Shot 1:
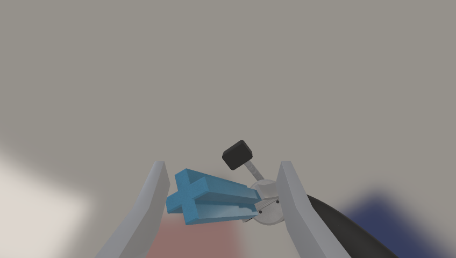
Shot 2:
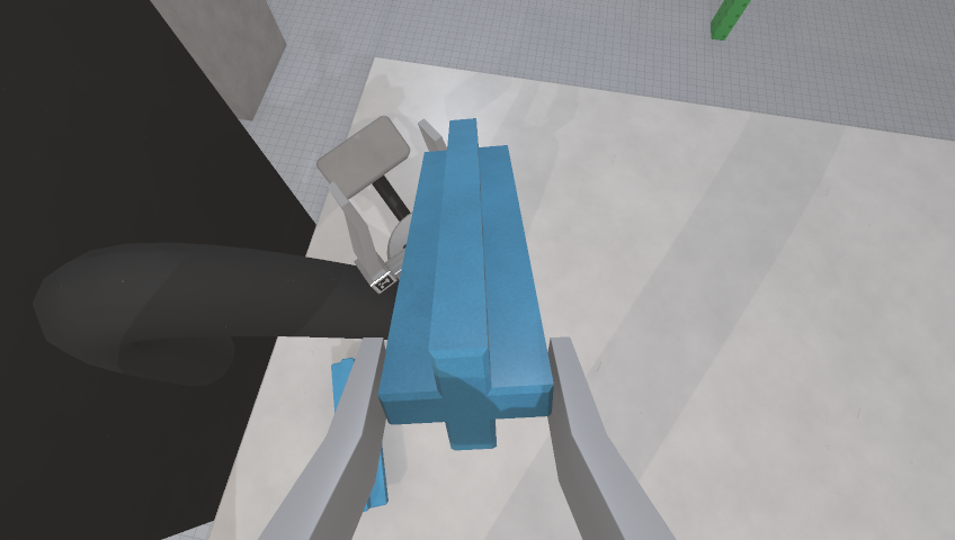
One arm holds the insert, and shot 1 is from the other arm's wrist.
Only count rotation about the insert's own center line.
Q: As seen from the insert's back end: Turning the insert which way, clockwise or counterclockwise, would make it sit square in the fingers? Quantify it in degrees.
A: Clockwise, 5°
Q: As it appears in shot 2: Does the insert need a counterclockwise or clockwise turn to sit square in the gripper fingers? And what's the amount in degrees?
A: Clockwise, 5°
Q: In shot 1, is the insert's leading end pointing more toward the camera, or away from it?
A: Toward
